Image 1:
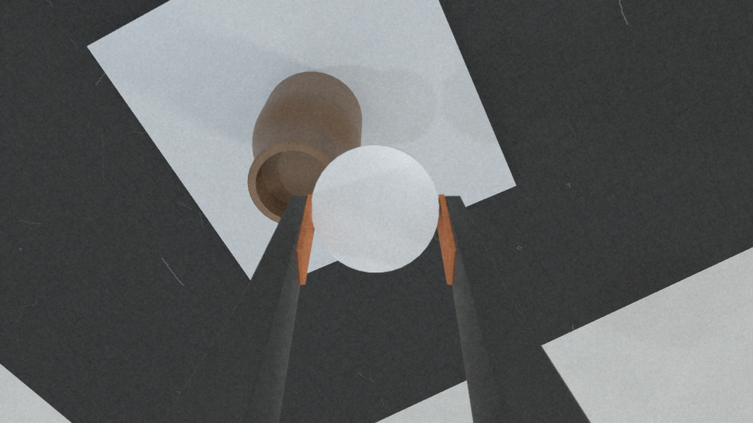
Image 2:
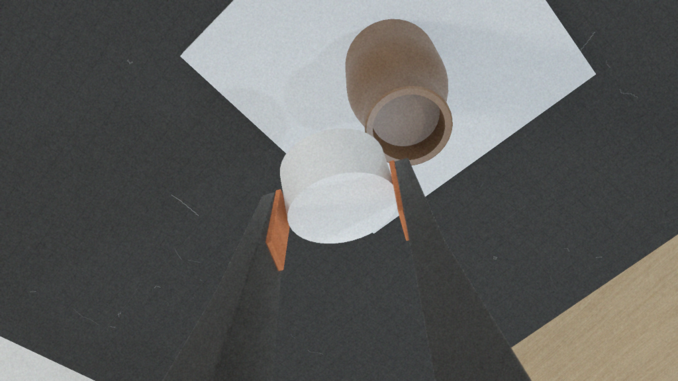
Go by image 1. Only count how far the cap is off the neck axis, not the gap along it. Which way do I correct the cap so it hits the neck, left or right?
left

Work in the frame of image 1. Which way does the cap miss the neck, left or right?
right

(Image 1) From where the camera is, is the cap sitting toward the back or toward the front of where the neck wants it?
front

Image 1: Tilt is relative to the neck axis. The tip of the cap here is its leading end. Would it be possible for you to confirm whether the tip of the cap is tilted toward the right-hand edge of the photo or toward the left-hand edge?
It is tilted toward the right-hand edge.

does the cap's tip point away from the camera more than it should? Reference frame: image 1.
yes

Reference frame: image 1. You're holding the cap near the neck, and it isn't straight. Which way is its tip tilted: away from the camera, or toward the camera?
away

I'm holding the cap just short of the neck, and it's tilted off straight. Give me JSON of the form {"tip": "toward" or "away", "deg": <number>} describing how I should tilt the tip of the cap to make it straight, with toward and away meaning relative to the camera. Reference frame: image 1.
{"tip": "toward", "deg": 20}
